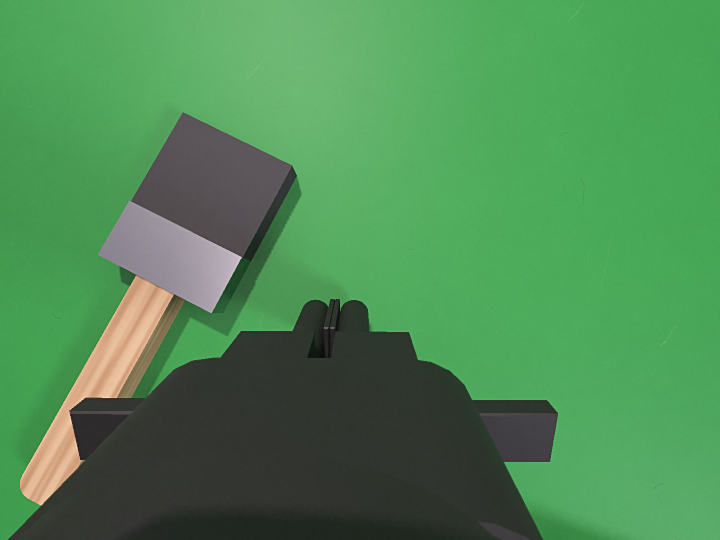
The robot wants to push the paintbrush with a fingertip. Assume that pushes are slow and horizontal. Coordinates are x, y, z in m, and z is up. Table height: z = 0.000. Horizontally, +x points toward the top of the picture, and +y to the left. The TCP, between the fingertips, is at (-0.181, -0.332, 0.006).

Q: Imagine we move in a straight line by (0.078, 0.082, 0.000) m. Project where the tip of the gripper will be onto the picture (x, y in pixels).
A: (155, 145)

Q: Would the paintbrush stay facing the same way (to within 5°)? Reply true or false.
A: false

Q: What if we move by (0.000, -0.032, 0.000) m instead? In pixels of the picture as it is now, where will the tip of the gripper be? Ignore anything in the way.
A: (410, 318)
